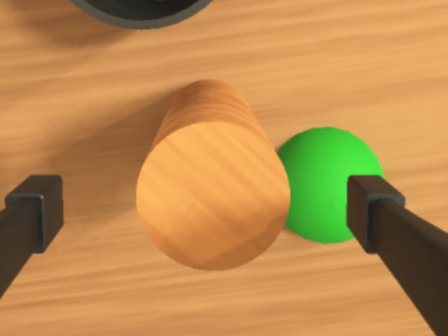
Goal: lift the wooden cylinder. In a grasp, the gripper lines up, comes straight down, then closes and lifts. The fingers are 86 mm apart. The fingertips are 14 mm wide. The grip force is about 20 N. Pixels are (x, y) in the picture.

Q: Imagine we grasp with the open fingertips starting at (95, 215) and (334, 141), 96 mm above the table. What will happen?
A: It's held firmly, and lifts cleanly.
